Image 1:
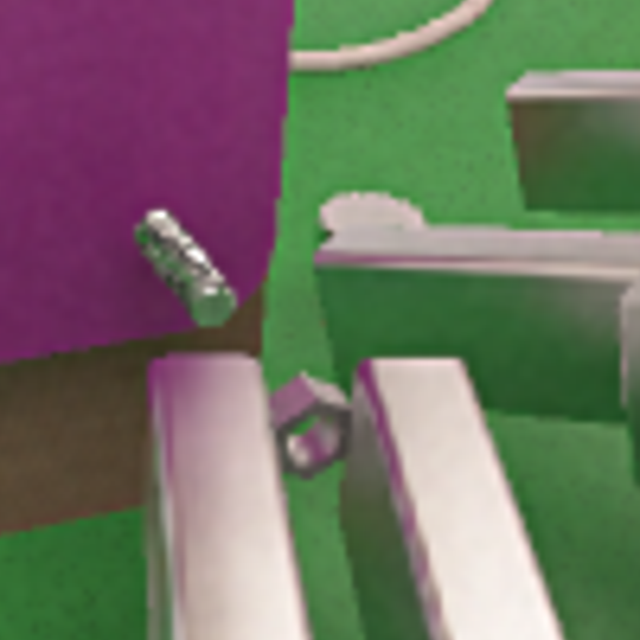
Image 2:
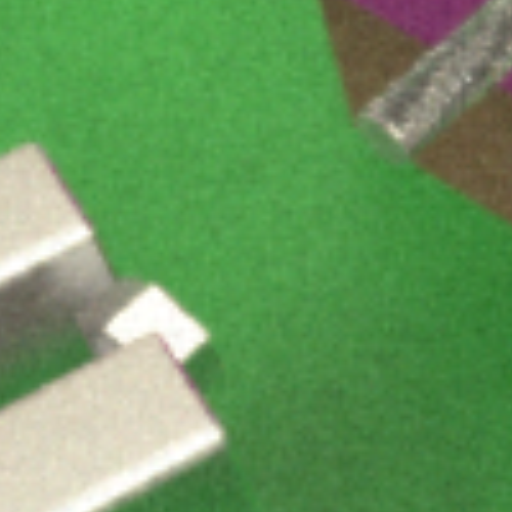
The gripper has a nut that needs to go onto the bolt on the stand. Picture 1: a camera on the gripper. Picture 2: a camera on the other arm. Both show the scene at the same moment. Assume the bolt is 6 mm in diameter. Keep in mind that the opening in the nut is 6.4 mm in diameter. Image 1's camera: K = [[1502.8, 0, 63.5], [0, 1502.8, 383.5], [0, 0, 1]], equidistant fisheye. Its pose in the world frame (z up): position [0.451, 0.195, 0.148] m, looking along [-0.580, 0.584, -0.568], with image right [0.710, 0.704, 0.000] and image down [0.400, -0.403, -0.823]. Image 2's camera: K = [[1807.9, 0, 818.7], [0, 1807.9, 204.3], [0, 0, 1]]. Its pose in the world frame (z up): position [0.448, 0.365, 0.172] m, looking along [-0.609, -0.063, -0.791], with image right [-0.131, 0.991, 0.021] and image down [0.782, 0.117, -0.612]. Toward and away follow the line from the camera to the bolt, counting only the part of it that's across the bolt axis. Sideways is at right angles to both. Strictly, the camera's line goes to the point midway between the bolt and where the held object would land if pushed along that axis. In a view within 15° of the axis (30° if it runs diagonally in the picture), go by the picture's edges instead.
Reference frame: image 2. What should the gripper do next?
It's lined up and straight, so slide it straight on.
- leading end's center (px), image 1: x=294, y=414
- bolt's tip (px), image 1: x=214, y=308
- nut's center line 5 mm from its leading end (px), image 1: x=313, y=440
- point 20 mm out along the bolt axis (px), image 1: x=282, y=398
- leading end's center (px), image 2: x=175, y=323
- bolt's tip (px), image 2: x=380, y=140
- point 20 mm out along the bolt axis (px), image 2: x=206, y=296
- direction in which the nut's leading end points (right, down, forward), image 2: [0.58, -0.64, 0.51]
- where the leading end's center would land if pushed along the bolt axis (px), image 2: x=381, y=140
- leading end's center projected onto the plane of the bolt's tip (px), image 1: x=214, y=308
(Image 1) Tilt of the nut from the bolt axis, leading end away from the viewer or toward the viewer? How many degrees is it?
0°
